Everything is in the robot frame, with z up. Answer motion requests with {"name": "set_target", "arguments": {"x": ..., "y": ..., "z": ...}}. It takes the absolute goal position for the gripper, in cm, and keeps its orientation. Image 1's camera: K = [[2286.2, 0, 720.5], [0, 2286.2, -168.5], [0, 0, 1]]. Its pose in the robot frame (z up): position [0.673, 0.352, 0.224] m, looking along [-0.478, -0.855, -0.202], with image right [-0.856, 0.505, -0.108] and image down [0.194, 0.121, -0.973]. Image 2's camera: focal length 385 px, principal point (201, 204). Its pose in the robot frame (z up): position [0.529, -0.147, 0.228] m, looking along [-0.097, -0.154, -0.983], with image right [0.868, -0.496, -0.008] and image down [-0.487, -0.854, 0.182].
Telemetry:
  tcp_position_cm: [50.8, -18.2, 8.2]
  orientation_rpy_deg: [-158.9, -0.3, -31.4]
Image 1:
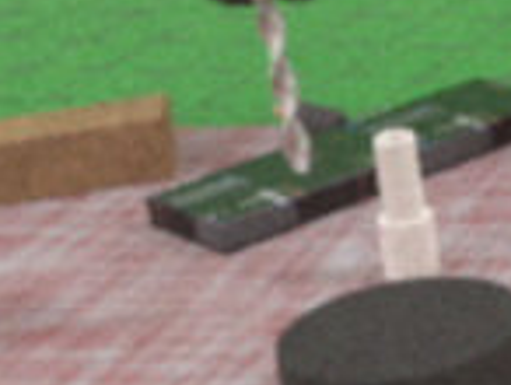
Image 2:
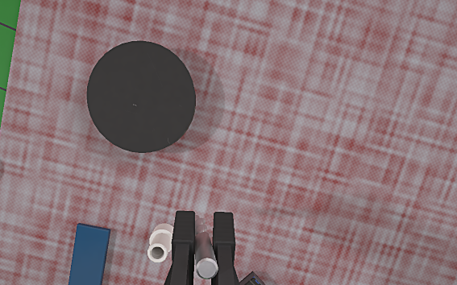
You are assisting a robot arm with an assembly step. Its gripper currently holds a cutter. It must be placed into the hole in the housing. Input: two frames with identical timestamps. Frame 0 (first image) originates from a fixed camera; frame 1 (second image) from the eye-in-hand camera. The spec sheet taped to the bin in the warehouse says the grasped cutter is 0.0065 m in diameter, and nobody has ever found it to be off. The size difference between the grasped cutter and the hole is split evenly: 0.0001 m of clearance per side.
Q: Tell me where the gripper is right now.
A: [50.8, -18.2, 8.2]
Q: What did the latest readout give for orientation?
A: [-158.9, -0.3, -31.4]
